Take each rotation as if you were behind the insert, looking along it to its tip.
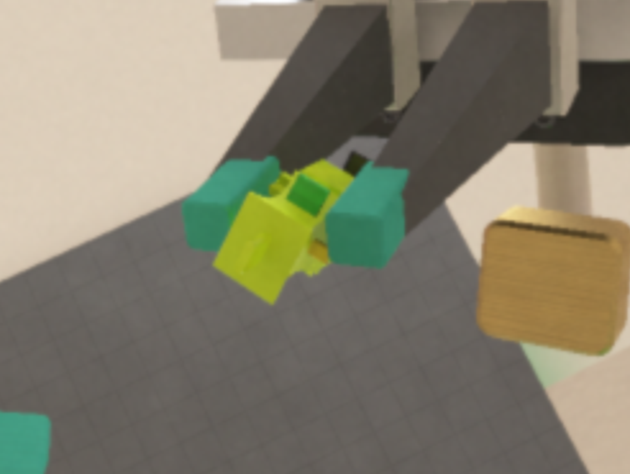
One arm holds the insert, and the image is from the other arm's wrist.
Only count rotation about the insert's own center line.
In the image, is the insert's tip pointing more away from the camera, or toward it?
Toward

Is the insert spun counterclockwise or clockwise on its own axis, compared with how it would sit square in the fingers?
Counterclockwise

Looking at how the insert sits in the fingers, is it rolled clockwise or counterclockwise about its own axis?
Counterclockwise
